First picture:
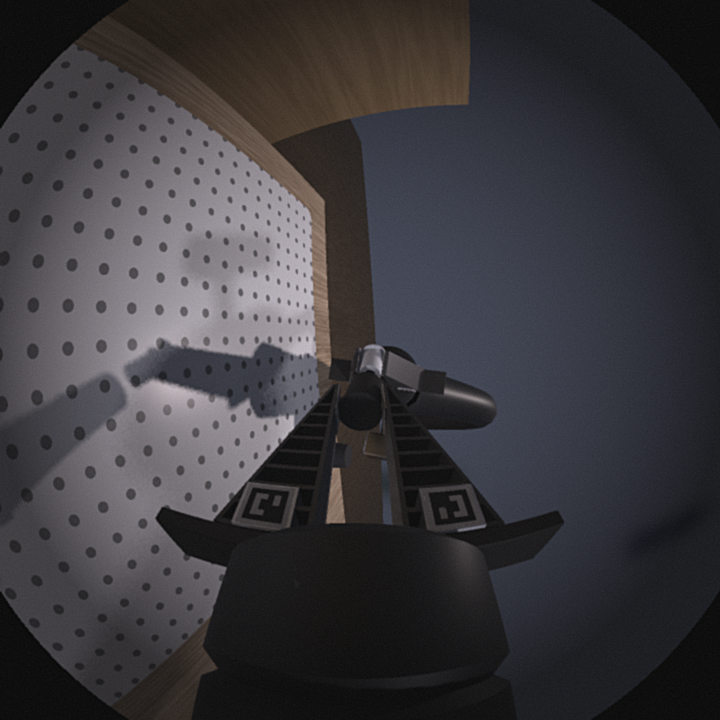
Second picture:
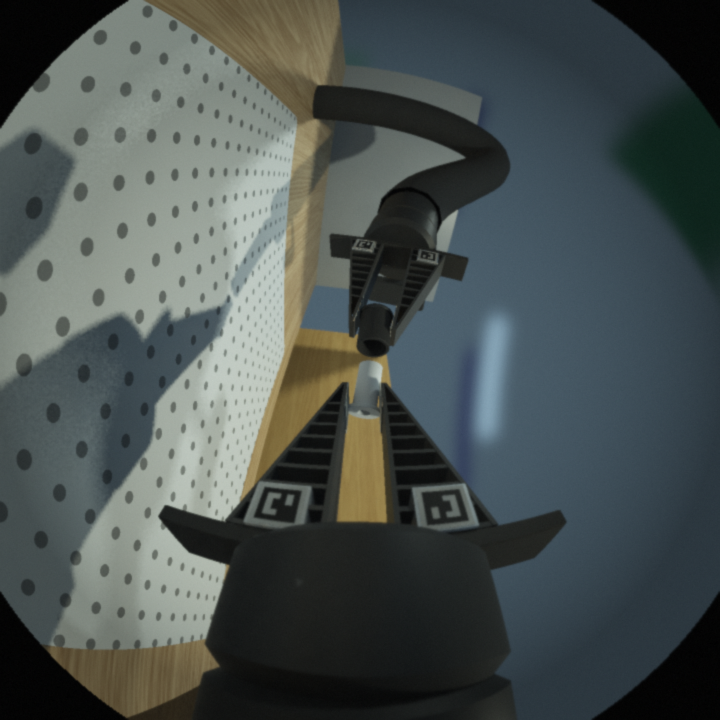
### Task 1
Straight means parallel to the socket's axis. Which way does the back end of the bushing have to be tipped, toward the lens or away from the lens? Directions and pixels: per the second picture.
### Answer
Toward the lens
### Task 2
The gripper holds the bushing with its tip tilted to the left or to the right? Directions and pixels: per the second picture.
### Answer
The tip is tilted to the right.
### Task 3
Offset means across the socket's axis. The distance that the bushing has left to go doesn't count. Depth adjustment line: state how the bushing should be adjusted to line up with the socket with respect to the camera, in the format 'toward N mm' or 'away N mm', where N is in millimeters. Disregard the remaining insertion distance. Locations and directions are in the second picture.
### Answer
toward 1.9 mm
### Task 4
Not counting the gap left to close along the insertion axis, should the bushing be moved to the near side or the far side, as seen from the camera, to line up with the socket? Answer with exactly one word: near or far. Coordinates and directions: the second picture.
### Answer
near
